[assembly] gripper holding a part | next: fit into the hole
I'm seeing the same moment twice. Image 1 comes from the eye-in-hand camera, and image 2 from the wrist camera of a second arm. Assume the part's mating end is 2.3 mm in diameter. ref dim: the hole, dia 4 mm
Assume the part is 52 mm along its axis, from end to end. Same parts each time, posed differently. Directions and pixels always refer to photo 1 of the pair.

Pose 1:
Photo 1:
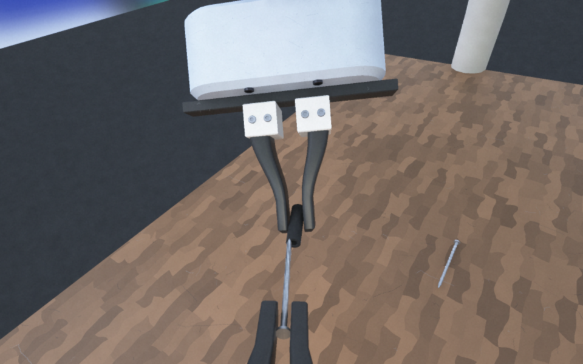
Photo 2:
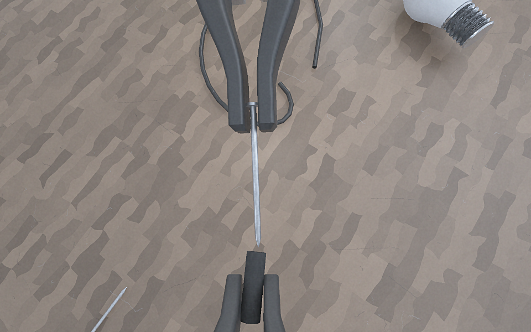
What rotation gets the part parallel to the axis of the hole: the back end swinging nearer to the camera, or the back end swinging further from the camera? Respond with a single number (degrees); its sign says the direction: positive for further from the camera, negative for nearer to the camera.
18
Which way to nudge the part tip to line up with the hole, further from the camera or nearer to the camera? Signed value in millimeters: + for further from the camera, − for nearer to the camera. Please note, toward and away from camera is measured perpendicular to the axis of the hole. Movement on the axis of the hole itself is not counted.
6.3
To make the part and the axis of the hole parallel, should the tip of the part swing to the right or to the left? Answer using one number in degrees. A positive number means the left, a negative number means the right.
-3
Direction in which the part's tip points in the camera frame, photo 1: [0.03, -0.42, 0.91]

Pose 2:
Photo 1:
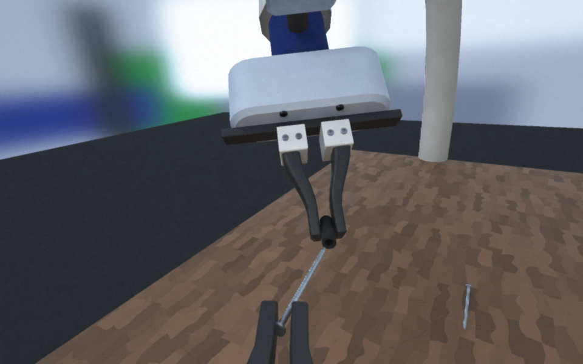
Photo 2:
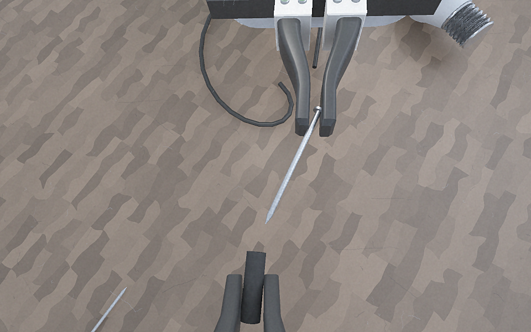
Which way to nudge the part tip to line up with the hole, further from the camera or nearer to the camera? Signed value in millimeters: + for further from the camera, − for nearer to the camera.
4.3
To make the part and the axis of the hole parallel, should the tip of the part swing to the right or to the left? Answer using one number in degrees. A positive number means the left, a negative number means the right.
21
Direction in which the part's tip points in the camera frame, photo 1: [0.40, -0.33, 0.86]

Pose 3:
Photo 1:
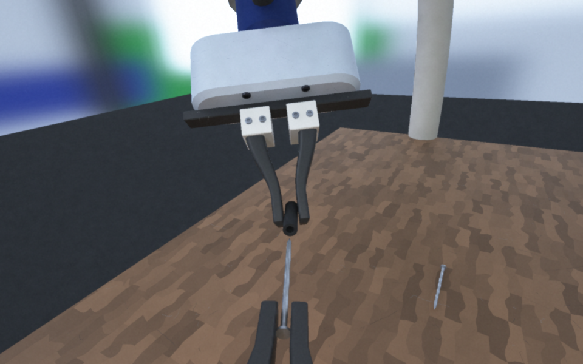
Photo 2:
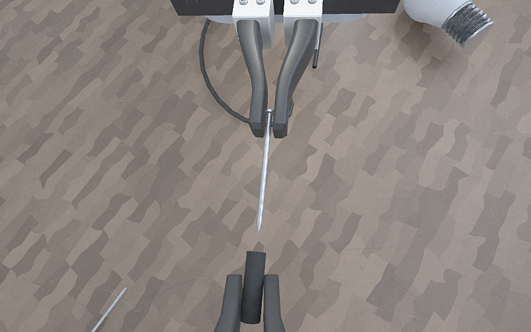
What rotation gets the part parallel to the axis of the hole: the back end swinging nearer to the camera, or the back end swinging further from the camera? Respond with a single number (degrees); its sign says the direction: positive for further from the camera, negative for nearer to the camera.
0
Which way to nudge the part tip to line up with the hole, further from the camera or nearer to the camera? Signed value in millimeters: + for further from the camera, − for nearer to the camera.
0.0
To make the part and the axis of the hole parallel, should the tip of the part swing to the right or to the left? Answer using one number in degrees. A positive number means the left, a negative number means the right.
0
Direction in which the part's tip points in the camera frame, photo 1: [0.03, -0.42, 0.91]

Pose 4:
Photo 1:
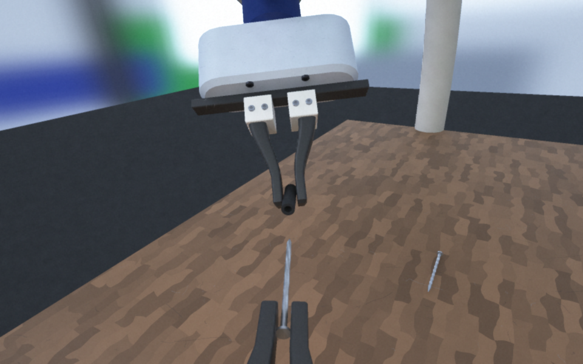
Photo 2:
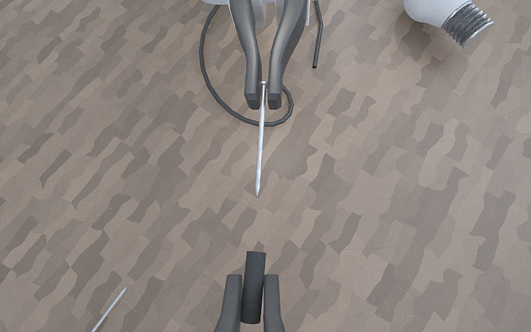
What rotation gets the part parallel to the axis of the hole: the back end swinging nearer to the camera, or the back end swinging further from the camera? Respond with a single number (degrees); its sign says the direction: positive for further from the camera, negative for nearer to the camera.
1
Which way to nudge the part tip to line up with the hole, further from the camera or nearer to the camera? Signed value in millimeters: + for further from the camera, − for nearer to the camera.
-2.6
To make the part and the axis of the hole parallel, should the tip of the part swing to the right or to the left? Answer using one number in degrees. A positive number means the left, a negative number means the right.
-2
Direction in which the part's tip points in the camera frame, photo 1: [0.03, -0.42, 0.91]

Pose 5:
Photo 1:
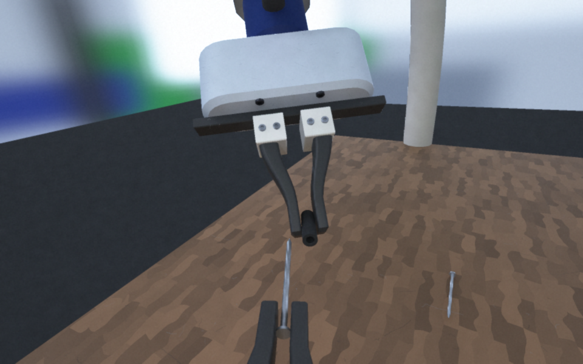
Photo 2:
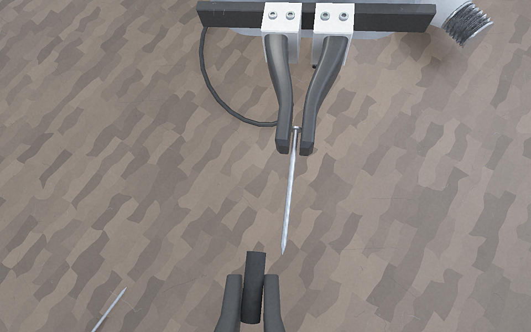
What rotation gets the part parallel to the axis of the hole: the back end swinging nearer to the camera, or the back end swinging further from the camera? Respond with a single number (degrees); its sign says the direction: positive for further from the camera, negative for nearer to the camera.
-2
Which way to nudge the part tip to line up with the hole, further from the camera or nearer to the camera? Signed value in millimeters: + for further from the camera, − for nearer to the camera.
1.6
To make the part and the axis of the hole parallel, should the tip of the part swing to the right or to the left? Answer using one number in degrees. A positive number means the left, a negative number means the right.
2
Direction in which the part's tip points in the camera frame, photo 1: [0.03, -0.42, 0.91]
